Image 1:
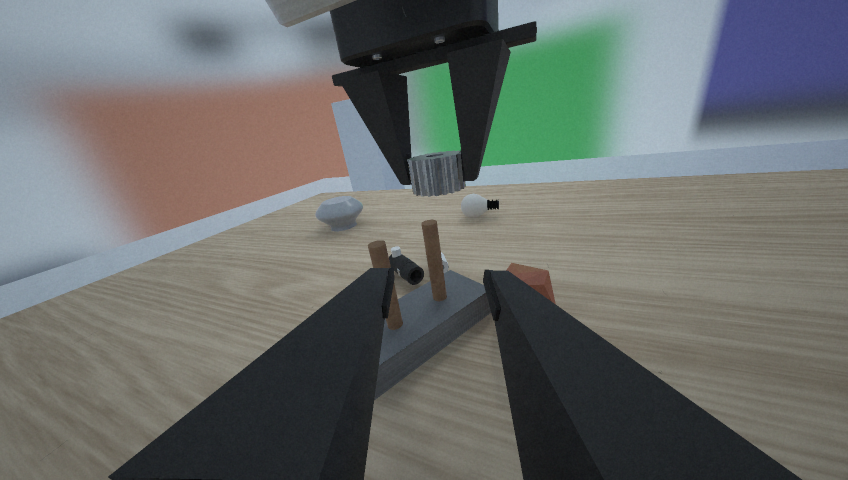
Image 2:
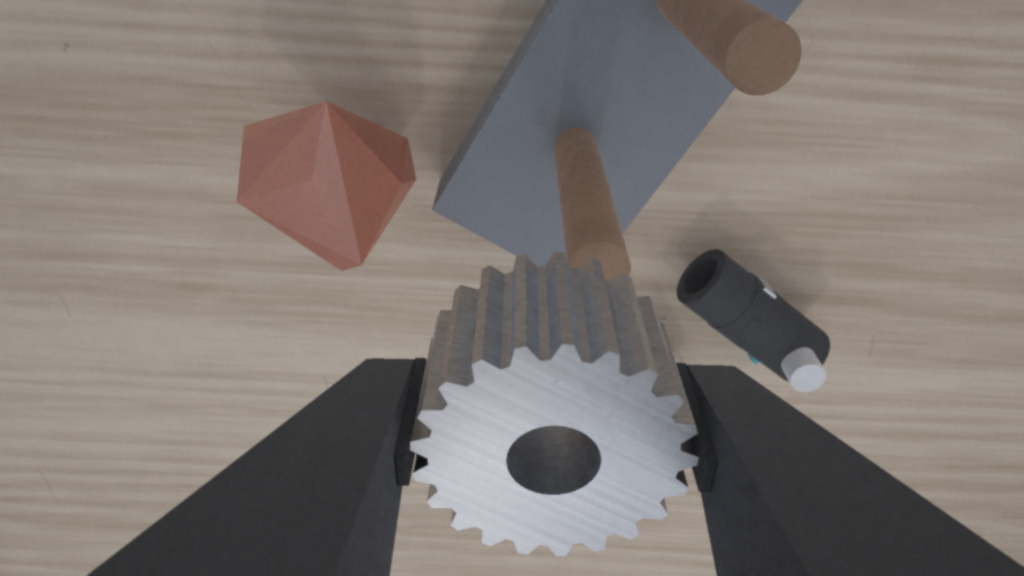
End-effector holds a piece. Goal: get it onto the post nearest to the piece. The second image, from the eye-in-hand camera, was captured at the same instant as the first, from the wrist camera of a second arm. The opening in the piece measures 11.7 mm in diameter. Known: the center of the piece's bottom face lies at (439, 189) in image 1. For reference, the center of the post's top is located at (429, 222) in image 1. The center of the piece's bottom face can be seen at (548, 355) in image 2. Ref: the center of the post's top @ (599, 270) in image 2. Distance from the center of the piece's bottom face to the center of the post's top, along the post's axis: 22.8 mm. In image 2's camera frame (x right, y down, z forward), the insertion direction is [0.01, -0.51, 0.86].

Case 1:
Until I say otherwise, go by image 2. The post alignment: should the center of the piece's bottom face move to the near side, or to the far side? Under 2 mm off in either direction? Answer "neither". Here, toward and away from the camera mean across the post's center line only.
neither
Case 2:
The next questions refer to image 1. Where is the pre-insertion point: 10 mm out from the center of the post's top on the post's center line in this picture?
(427, 208)
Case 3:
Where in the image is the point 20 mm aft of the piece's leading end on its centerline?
(435, 158)
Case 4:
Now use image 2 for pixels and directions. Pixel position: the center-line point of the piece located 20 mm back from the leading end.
(553, 451)
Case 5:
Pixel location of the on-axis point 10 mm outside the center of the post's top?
(605, 300)
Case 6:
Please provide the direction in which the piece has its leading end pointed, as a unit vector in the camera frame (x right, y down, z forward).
[0.01, -0.51, 0.86]
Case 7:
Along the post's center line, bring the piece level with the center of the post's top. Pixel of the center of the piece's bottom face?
(544, 279)
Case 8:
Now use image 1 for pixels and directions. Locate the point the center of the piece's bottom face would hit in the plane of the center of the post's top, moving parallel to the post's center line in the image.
(443, 221)
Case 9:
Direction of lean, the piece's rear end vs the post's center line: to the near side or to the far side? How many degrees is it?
0.0°
